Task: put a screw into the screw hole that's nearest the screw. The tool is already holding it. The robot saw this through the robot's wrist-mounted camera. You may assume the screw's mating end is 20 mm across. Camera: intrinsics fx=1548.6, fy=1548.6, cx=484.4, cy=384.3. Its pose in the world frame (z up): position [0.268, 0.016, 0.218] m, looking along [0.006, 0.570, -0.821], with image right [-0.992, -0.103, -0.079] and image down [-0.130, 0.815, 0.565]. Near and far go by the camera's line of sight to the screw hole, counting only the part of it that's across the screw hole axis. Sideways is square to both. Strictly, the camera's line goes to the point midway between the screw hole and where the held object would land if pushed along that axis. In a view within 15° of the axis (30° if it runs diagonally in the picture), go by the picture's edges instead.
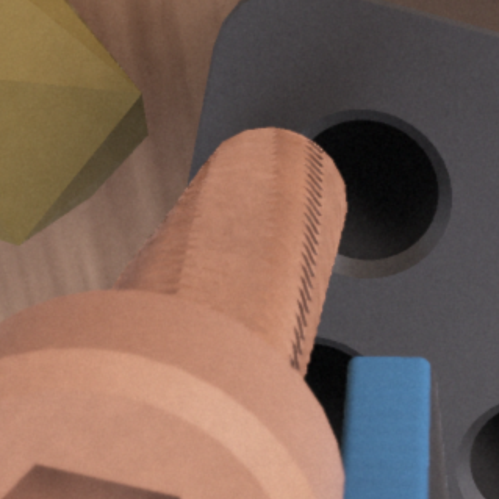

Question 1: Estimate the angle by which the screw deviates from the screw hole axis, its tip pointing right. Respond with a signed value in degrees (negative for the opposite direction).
-1
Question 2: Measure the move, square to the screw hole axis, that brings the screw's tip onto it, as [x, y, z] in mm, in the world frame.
[-11.2, 1.3, -0.1]
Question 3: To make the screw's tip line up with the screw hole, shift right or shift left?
right
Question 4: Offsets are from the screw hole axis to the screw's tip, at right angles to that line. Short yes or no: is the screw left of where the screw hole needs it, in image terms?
Yes
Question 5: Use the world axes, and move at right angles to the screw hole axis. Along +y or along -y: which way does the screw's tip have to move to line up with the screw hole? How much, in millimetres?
1 mm +y
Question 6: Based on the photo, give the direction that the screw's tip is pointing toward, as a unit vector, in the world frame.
[0.07, 0.27, -0.96]
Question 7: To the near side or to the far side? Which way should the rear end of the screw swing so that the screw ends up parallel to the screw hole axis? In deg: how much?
7 deg to the far side
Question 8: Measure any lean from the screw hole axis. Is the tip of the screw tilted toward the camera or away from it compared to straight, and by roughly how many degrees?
Away from the camera, 7°
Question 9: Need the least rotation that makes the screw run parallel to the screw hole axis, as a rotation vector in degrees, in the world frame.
[-7, 3, 0]
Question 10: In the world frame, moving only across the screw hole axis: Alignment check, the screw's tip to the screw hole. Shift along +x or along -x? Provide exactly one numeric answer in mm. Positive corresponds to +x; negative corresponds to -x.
-11
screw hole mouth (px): x=363, y=196
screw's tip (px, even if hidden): x=272, y=199
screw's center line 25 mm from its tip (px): x=249, y=246
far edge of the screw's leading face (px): x=247, y=260
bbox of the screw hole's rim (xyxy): [290, 124, 437, 264]
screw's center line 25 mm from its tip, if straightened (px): x=237, y=268
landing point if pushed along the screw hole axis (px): x=283, y=177
